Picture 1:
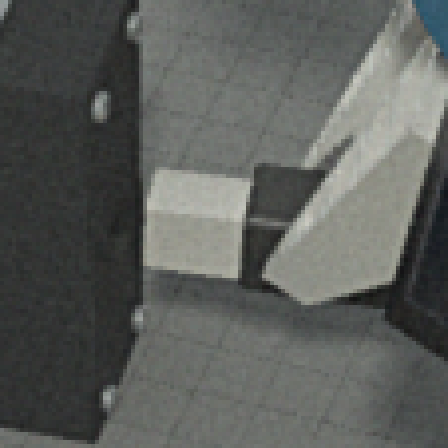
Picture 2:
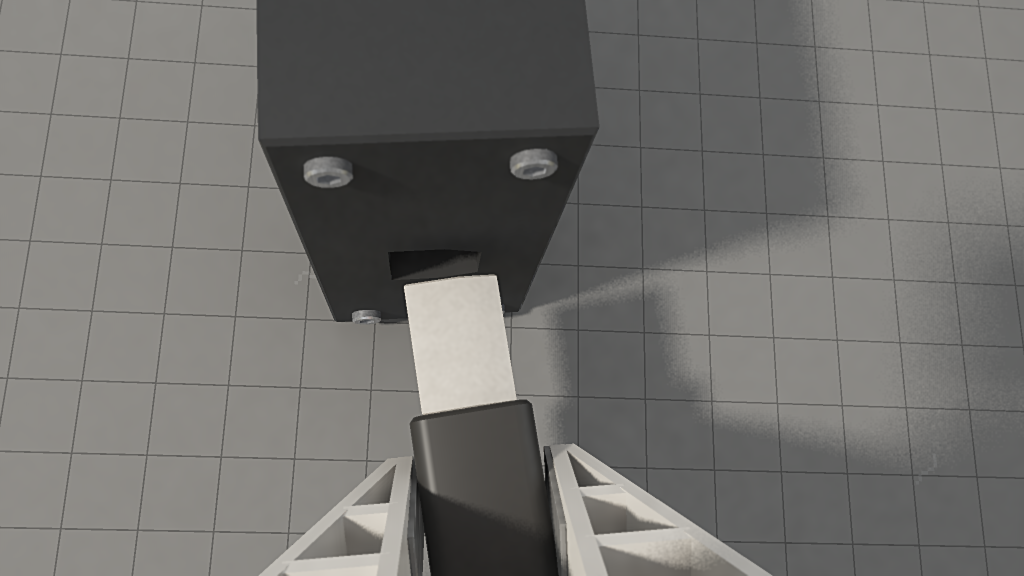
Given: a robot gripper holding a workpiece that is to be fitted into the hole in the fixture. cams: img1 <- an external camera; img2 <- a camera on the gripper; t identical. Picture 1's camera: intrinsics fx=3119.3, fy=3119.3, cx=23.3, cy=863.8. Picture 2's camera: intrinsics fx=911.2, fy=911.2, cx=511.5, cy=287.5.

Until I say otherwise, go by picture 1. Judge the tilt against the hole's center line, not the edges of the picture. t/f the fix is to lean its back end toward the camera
true
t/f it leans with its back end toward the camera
false
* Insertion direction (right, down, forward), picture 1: [-0.96, -0.19, 0.20]
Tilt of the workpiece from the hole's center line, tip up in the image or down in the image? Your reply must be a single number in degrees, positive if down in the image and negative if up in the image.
+1.1
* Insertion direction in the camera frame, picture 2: [-0.08, -0.96, 0.25]
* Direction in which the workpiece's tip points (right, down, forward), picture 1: [-0.98, -0.16, 0.11]
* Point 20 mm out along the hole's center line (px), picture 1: (241,258)
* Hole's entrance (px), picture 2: (434,264)
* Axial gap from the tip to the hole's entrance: 4.6 mm
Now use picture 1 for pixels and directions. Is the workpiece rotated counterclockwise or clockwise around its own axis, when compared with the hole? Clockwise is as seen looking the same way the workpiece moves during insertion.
Counterclockwise
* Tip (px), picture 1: (149,212)
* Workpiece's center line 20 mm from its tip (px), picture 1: (274,229)
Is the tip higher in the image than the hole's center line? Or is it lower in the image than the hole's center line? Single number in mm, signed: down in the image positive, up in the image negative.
-4.8
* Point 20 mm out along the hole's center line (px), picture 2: (444,417)
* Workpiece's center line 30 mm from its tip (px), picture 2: (489,532)
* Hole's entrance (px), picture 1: (119,238)
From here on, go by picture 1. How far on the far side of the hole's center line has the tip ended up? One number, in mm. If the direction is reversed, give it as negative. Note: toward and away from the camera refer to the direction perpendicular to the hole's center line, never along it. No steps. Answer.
-1.9
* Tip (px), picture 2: (451,287)
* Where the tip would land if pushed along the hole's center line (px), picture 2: (449,253)
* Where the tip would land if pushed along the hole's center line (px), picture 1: (121,208)
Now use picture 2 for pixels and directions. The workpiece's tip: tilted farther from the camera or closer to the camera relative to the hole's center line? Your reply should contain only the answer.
Closer
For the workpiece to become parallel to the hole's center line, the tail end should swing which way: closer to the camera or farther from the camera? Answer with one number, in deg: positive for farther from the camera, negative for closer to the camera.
-3.1
